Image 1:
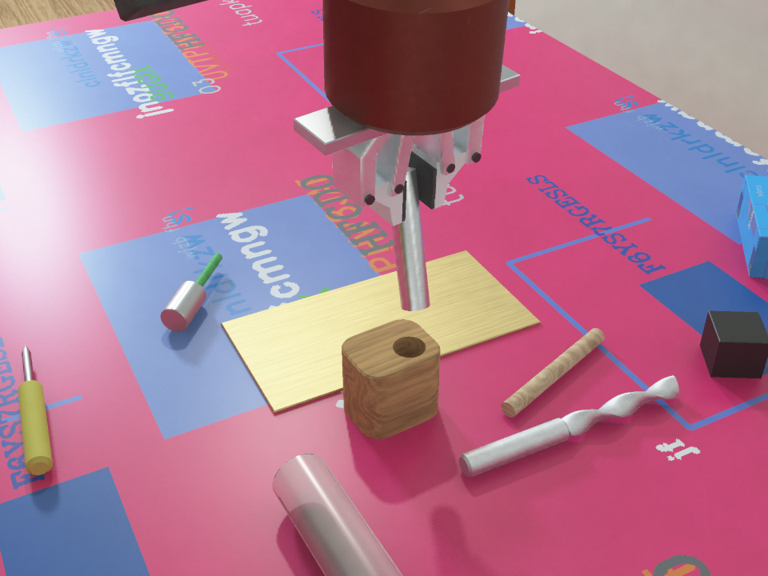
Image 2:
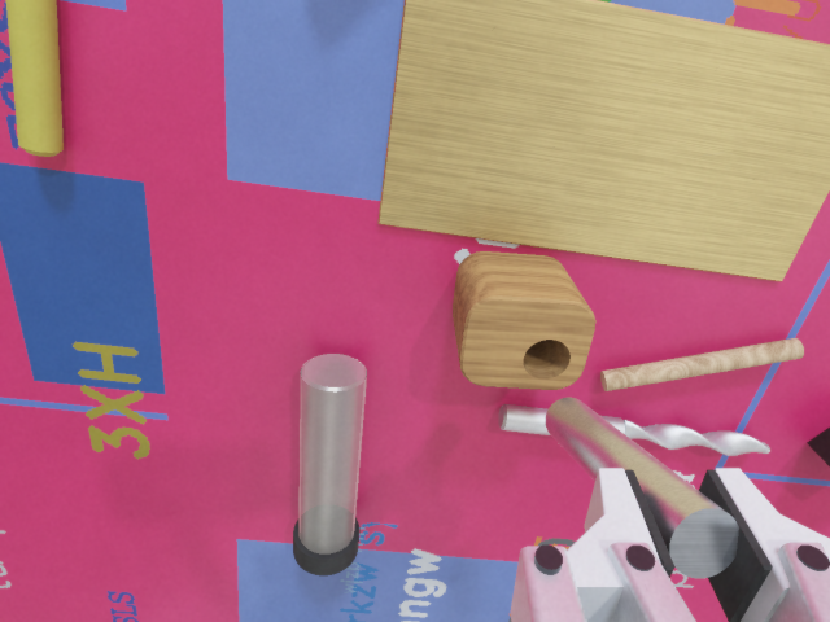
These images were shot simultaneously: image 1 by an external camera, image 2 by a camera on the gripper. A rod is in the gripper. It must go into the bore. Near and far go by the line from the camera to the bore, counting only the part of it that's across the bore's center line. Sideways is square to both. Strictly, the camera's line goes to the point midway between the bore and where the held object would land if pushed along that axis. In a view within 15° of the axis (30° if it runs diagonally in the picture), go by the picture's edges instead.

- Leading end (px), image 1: (415, 306)
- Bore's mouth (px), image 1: (409, 347)
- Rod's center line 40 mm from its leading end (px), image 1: (406, 223)
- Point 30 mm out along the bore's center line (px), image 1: (410, 297)
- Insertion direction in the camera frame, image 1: [0.01, 0.81, 0.59]
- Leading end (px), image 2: (567, 419)
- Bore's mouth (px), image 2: (546, 359)
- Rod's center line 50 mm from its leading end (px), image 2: (659, 502)
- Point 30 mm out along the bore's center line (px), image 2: (569, 415)
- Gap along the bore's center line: 27.1 mm
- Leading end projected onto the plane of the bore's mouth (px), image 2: (546, 368)
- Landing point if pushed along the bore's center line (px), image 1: (414, 350)
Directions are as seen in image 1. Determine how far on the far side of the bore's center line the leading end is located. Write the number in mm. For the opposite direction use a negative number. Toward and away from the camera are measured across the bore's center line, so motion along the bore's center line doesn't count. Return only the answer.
-2.6
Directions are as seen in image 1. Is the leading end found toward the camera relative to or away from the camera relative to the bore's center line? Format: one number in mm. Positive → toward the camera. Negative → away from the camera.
2.6
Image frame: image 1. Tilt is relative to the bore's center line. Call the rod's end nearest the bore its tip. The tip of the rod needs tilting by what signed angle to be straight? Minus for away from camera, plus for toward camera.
-19°
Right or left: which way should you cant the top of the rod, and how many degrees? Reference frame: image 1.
Right, 7 degrees
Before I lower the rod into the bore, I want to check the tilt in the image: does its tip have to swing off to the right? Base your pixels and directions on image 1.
No
